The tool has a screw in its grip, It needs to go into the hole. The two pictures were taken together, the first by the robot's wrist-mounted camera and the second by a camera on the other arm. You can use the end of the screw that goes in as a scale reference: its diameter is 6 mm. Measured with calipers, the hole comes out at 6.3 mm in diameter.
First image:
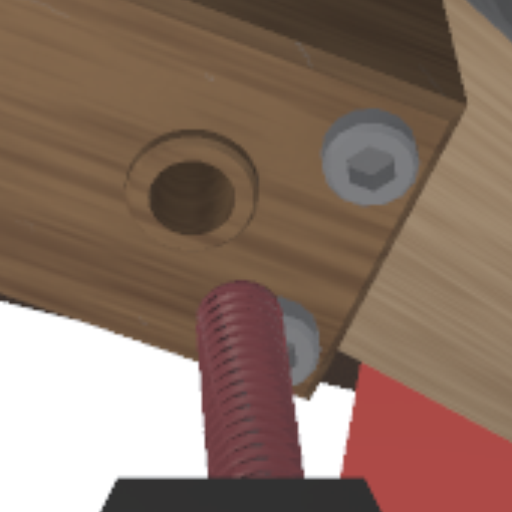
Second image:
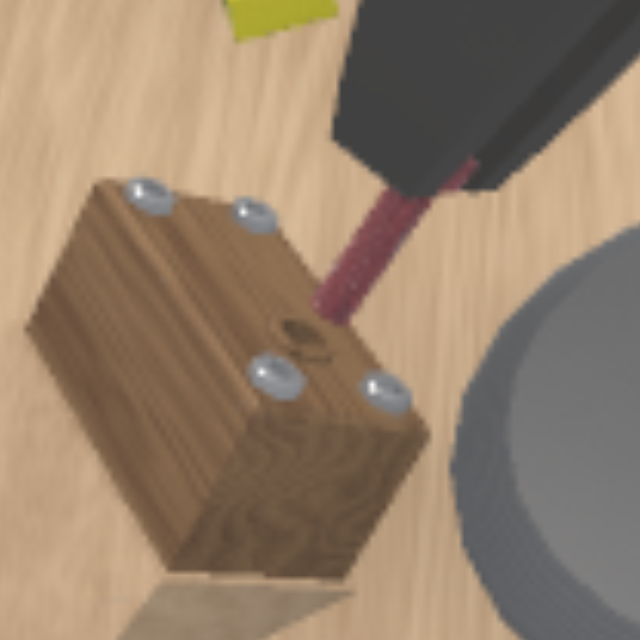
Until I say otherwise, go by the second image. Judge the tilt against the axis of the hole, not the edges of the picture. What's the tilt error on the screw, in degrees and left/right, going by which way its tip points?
4.0° left
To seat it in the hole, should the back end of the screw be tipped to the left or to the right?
left
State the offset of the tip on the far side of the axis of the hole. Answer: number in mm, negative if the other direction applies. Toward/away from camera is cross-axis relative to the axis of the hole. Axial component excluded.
-5.0
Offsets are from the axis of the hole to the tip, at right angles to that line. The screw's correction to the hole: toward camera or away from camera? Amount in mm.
Away from camera, 5.0 mm.
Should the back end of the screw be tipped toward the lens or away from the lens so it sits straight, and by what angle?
Away from the lens, 2.7°
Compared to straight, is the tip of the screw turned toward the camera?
No
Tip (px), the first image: [238, 313]
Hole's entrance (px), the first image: [192, 198]
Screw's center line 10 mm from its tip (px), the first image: [251, 437]
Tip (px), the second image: [329, 310]
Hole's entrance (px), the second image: [303, 334]
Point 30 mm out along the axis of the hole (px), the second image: [416, 139]
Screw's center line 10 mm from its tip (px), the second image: [371, 250]
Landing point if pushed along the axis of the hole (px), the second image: [305, 353]
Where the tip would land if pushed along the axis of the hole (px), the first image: [238, 244]
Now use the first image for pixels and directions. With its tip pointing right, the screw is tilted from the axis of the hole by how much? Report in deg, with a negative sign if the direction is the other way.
-4.8
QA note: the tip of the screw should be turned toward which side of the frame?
Right
